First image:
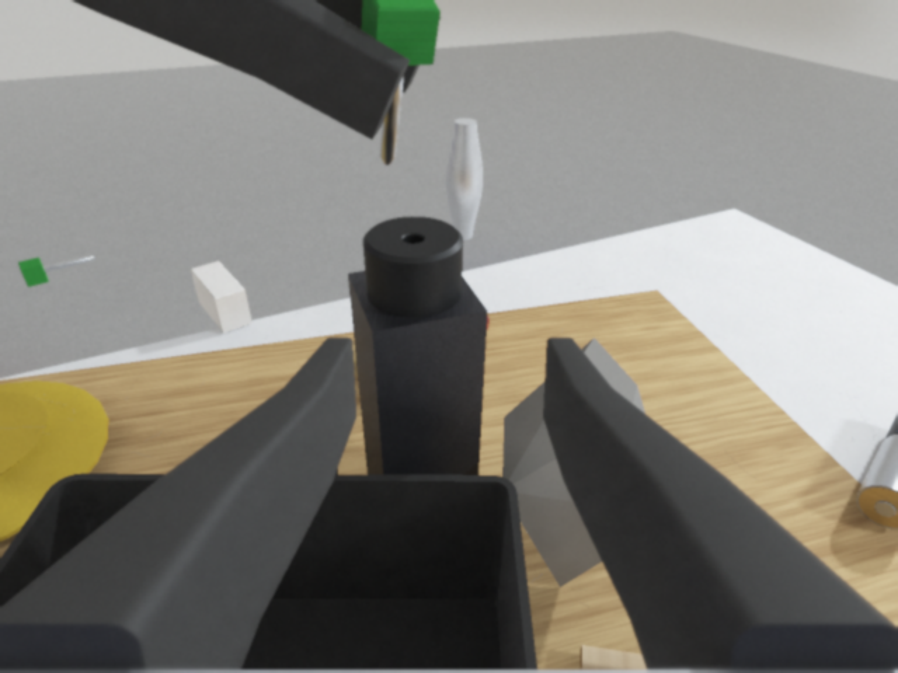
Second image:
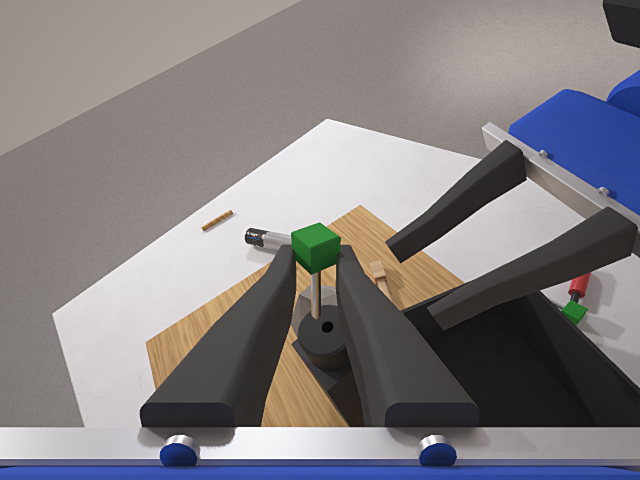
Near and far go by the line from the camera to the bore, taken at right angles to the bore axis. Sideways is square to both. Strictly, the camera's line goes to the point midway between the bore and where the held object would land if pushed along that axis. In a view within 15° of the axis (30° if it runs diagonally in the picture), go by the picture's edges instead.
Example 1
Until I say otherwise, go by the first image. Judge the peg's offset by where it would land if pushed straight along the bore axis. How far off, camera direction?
2.6 mm too far from the camera.
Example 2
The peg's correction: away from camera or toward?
Toward the camera.
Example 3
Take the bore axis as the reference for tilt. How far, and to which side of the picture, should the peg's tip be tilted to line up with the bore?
7° to the right
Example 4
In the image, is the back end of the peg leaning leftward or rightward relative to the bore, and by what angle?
Rightward, 7°
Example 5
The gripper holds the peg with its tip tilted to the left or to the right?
The tip is tilted to the left.
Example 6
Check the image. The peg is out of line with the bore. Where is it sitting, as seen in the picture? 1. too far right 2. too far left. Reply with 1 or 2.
2
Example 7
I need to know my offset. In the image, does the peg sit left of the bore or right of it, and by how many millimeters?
Left of it, 6.3 mm
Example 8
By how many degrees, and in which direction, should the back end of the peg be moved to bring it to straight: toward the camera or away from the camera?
18°, away from the camera
